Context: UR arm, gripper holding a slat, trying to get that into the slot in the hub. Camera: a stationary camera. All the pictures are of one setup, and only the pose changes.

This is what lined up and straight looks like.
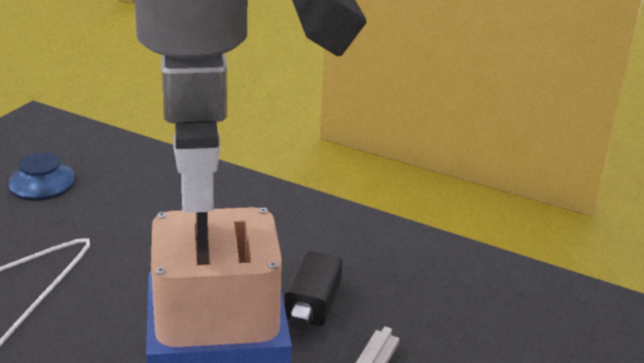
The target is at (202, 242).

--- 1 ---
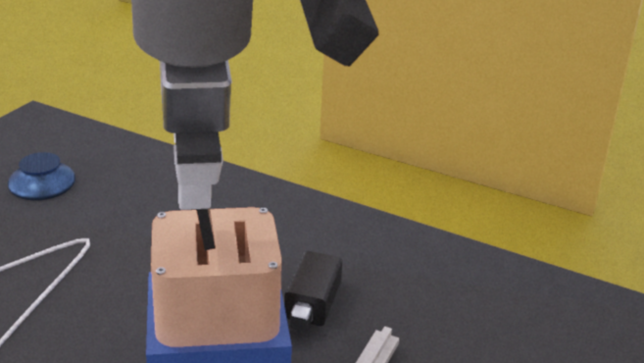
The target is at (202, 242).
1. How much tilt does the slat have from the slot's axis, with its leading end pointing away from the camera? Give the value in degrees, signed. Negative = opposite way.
+5
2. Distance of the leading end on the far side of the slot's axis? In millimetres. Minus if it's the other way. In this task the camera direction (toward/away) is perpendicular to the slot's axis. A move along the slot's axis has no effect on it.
-2
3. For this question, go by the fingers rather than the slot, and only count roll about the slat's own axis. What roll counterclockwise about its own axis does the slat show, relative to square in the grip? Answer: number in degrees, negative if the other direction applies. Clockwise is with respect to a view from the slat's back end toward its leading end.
+2

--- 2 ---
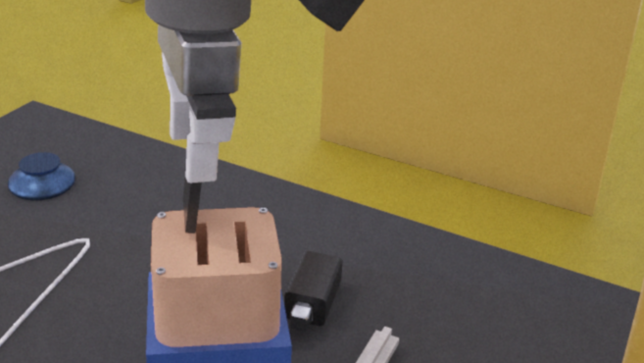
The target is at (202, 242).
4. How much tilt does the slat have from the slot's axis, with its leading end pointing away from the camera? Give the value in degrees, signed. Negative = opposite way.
-3
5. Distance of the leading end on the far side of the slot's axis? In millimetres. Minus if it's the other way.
+25
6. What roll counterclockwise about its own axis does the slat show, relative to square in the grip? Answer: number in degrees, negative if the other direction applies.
-9

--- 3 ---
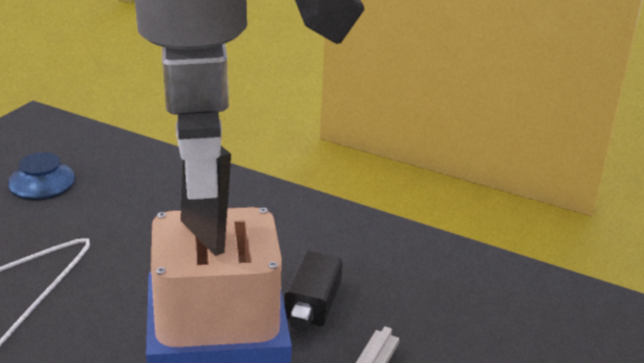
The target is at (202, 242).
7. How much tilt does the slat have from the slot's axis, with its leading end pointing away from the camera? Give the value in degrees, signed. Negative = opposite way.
-1
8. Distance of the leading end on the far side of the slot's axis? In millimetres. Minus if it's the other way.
+2
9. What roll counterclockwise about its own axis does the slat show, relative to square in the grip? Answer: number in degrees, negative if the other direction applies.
+28

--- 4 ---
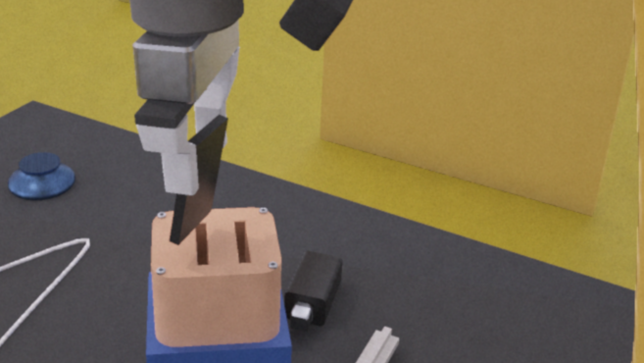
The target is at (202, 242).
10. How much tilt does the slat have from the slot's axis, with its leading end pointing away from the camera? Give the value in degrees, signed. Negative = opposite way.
+2
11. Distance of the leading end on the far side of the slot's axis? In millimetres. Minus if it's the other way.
0
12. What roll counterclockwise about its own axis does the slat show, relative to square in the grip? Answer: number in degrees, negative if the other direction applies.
-8

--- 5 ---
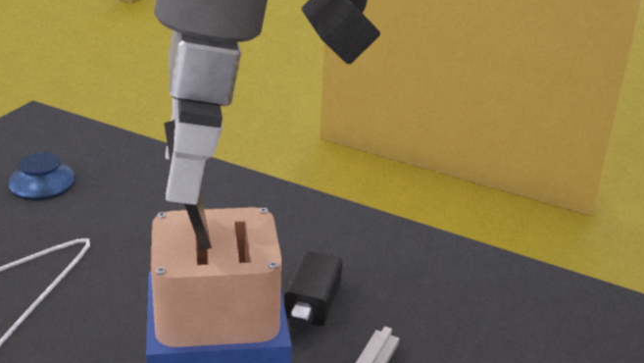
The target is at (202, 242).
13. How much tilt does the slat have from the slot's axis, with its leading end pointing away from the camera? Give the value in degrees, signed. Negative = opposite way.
+9
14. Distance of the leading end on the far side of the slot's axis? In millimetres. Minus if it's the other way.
+7
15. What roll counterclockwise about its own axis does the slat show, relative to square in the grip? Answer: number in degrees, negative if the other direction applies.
+1

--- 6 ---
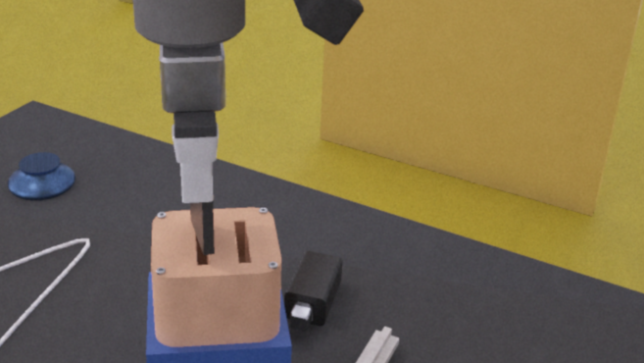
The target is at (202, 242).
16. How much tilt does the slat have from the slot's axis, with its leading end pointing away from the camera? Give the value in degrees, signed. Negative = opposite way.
-4
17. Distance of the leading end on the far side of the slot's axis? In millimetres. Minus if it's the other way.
0
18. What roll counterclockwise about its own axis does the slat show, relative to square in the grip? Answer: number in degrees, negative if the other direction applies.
+9

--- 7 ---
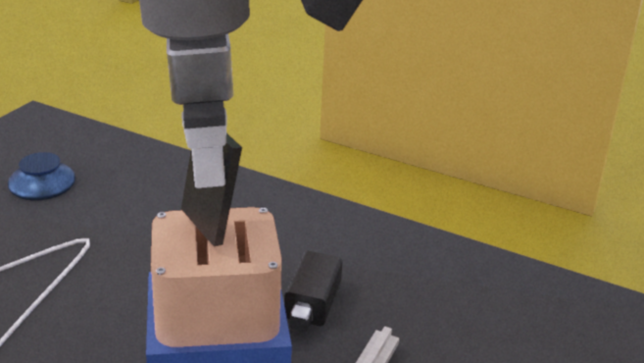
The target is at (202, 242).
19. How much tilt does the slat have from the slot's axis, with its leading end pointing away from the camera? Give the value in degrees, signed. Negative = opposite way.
-2
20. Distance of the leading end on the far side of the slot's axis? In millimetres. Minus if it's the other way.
+9
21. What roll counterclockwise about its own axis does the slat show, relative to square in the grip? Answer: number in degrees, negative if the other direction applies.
+27
